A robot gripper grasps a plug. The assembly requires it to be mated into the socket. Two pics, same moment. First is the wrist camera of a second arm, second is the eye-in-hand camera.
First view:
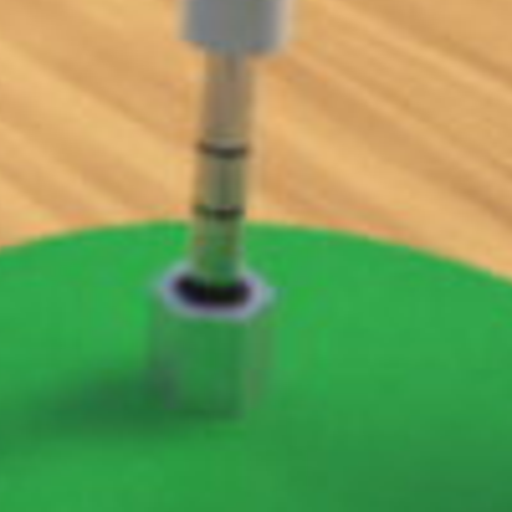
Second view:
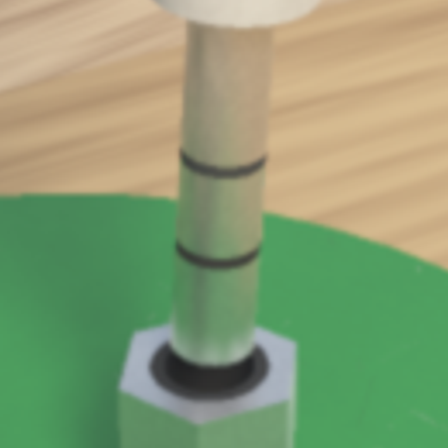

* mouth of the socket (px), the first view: (212, 289)
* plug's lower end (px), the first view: (212, 278)
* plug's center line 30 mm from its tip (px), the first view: (232, 35)
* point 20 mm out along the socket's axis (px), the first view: (221, 132)
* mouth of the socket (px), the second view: (209, 365)
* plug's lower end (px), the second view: (211, 349)
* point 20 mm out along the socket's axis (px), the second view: (211, 127)
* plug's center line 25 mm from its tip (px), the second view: (229, 51)
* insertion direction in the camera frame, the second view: [-0.02, 0.96, 0.29]
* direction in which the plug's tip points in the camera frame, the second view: [-0.06, 0.95, 0.31]
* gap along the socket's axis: 1.4 mm
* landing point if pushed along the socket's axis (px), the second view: (211, 365)
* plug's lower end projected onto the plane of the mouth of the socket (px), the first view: (212, 289)

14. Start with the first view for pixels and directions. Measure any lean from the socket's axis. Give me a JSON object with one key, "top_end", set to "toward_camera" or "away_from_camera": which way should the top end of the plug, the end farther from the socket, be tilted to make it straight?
{"top_end": "toward_camera"}

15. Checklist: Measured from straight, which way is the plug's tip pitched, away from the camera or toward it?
The tip is pitched 3° toward the camera.
